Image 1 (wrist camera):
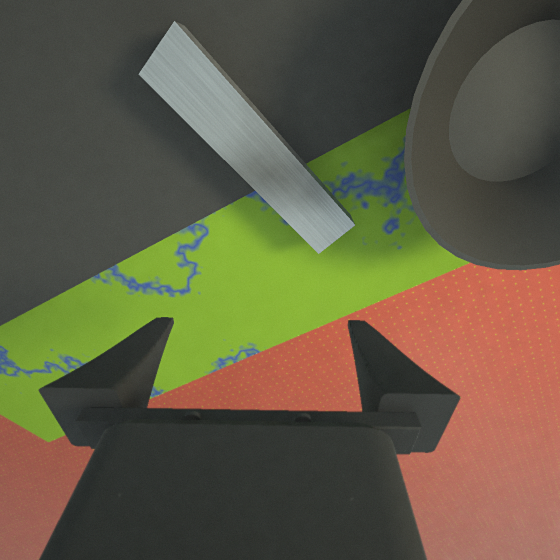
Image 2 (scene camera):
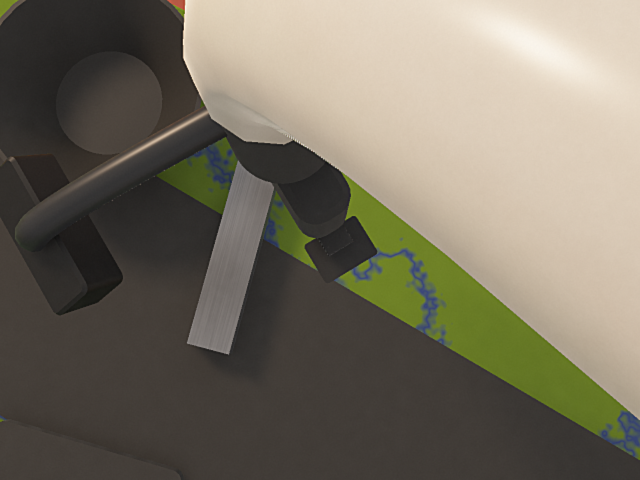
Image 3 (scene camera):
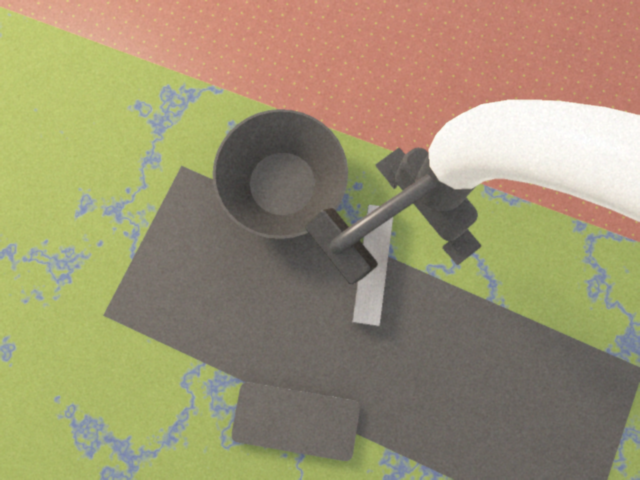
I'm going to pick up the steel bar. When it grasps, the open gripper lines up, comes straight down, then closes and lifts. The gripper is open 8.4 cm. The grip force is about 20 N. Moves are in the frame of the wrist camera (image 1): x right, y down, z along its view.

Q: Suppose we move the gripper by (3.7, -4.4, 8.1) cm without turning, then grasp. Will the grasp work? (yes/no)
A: no

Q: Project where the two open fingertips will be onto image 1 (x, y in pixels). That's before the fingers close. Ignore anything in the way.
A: (259, 246) and (374, 247)

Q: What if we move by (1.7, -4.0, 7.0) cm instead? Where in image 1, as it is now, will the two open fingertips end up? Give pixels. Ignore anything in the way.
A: (231, 250) and (351, 252)

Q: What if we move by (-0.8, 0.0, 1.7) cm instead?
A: (169, 315) and (326, 318)

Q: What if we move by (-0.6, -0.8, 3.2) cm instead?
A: (181, 298) and (325, 301)

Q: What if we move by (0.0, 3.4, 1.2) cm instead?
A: (181, 381) and (342, 384)
